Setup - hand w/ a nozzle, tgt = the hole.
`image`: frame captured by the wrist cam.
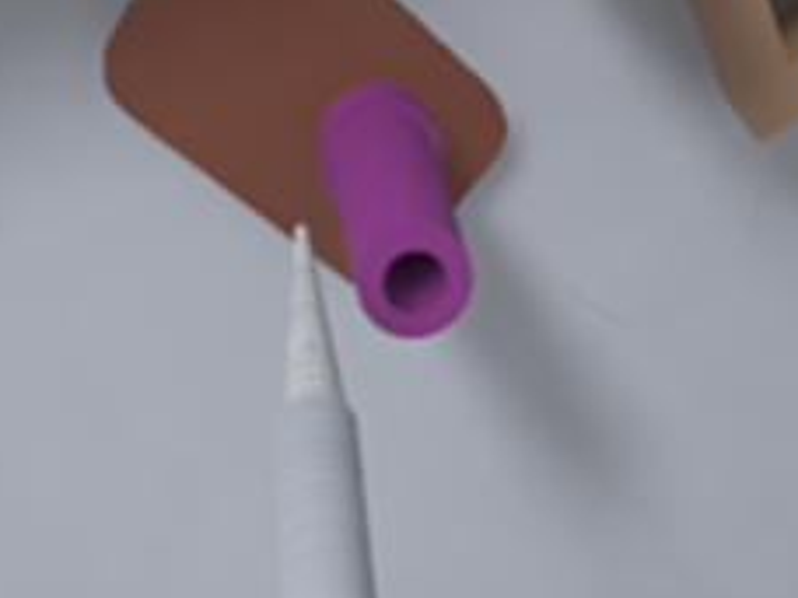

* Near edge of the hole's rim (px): [408, 250]
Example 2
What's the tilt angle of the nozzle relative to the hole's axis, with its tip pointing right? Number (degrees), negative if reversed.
3
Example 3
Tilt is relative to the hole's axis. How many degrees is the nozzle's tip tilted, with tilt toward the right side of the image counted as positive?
3°
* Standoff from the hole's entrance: 13.6 mm
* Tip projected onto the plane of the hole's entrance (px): [295, 195]
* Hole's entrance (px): [415, 282]
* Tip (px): [301, 231]
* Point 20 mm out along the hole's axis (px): [430, 338]
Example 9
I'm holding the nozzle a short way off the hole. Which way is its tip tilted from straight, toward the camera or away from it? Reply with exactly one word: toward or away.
toward
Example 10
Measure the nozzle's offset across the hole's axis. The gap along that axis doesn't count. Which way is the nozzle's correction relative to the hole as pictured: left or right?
Right
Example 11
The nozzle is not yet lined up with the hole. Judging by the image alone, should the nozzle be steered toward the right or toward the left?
Toward the right
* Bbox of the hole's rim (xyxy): [382, 249, 447, 314]
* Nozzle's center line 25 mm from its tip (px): [308, 319]
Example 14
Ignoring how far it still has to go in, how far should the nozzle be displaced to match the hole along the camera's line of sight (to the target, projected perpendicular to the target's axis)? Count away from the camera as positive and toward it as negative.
+19.1 mm
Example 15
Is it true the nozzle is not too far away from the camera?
Yes
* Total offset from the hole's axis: 25.4 mm
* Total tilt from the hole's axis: 5°
